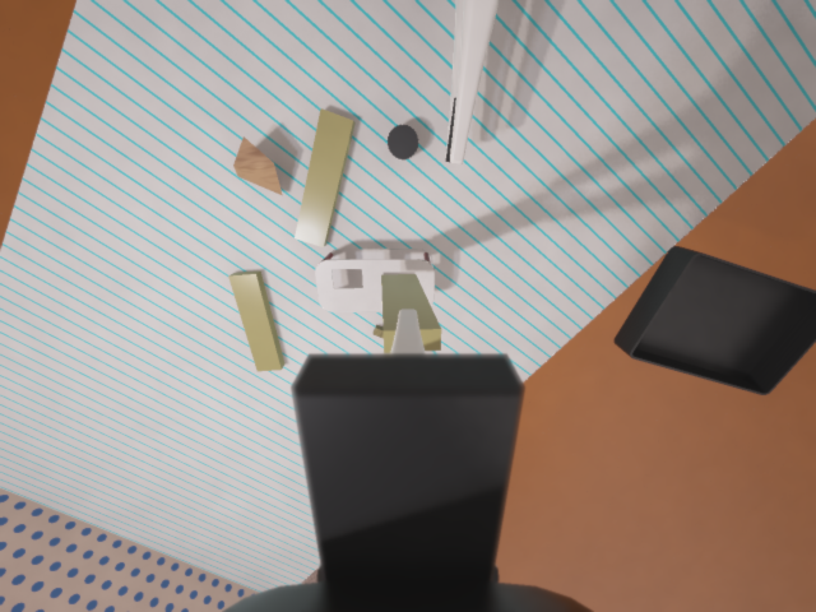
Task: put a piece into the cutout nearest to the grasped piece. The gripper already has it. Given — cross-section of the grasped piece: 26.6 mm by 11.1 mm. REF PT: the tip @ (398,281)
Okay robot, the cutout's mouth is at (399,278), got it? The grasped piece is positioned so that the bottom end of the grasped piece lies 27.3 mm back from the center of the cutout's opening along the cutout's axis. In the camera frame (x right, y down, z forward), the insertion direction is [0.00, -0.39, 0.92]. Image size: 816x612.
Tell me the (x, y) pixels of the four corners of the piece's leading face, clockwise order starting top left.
(381,274), (416,274), (415,287), (381,288)
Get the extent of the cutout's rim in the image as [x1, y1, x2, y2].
[383, 272, 414, 285]
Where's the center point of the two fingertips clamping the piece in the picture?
(408,332)
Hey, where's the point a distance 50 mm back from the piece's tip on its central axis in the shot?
(403,301)
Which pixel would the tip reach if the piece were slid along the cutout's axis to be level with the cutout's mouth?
(399,271)
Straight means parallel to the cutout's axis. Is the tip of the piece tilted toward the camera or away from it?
away
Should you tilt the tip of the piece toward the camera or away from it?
toward
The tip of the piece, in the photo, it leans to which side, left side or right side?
left
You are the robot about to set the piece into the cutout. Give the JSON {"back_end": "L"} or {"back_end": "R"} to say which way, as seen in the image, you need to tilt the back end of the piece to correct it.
{"back_end": "L"}
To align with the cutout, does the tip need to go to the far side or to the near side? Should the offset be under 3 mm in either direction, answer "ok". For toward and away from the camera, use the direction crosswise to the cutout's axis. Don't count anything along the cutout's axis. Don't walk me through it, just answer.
Far side
